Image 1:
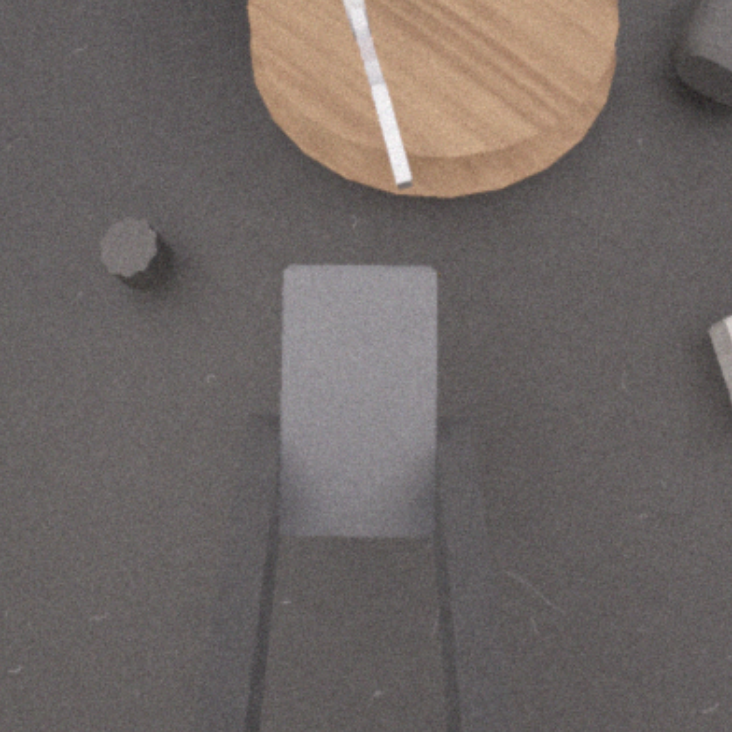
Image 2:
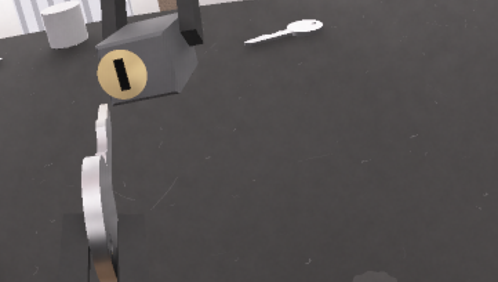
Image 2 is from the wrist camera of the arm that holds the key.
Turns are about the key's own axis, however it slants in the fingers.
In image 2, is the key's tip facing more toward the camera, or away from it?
Away

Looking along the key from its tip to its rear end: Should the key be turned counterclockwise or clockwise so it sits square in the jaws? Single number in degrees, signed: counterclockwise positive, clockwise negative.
11

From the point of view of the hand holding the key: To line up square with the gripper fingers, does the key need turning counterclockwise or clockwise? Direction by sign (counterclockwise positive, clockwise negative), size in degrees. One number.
-11
